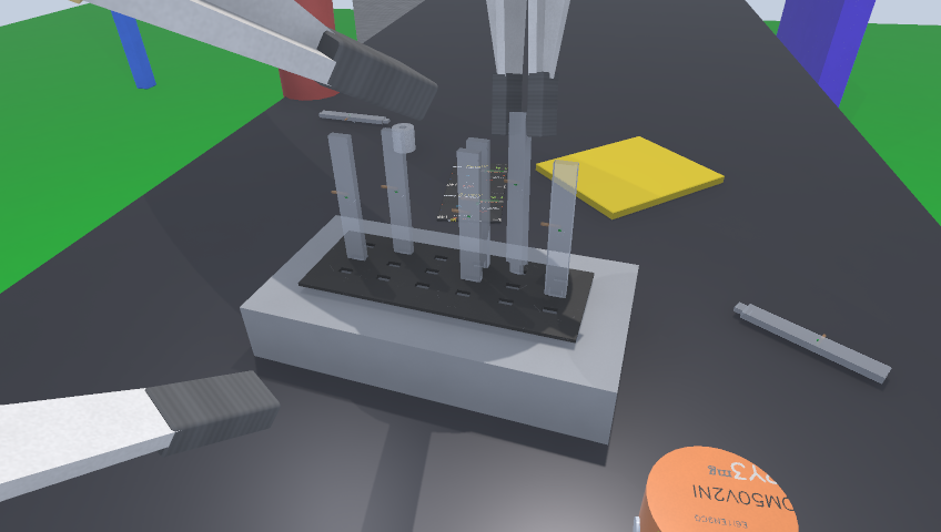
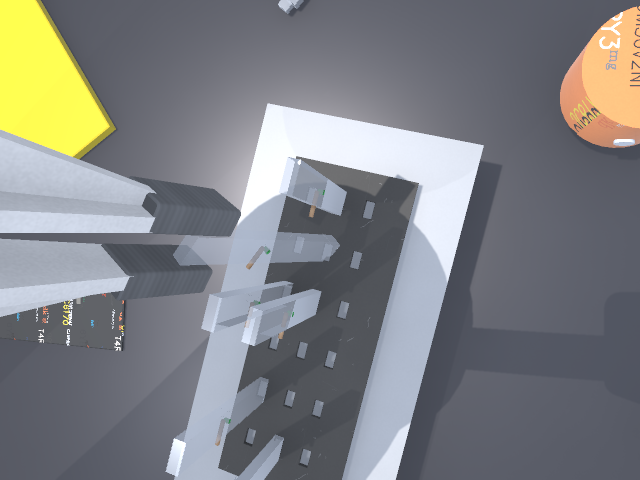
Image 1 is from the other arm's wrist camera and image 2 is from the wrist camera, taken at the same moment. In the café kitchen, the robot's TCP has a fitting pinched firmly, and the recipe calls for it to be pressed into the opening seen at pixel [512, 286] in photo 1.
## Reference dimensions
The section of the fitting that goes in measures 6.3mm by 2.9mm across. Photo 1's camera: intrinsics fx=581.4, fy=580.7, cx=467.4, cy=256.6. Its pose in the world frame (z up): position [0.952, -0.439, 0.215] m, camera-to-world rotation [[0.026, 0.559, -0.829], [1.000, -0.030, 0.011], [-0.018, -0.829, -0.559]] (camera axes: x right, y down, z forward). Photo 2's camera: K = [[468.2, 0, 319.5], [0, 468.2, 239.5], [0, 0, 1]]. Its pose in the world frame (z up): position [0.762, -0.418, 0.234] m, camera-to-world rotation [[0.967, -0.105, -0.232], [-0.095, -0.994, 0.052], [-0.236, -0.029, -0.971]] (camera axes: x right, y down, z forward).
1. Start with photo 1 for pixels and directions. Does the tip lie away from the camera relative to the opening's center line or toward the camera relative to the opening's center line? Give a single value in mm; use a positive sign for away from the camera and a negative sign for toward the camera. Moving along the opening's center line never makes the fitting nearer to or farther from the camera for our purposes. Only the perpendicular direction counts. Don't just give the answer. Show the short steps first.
Photo 1: tip at (516, 272), opening at (512, 286)
Photo 2: tip at (333, 248), opening at (326, 252)
Let g be the gap along the axis, d the offset away from photo 1's camera, and s the offset to the right in photo 1
s ≈ 1.7 mm
In photo 1 it looks 6.6 mm out along the axis: 0.8 g + 0.6 d = 6.6
In photo 2 it looks -2.7 mm out along the axis: 0.22 g + 0.98 d = -2.7
Solving: g = 12.4 mm, d = -5.5 mm
=> -5.5

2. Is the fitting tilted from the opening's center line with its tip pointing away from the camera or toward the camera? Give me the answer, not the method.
toward

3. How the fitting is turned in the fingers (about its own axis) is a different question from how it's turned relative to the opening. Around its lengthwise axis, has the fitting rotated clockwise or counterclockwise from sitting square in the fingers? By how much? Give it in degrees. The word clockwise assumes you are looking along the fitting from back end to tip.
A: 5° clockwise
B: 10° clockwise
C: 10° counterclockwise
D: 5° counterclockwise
B

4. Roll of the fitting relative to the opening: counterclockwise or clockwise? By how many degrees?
clockwise, 30°
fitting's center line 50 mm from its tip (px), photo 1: (519, 169)
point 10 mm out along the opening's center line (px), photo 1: (513, 269)
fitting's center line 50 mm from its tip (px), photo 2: (250, 247)
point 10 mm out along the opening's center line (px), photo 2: (321, 252)
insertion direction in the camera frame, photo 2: [0.24, 0.03, 0.97]
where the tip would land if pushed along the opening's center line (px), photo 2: (339, 248)
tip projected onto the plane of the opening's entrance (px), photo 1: (515, 292)

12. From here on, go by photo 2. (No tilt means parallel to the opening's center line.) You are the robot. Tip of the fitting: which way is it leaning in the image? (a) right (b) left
a

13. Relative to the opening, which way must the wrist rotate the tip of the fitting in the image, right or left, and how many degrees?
Left, 19 degrees
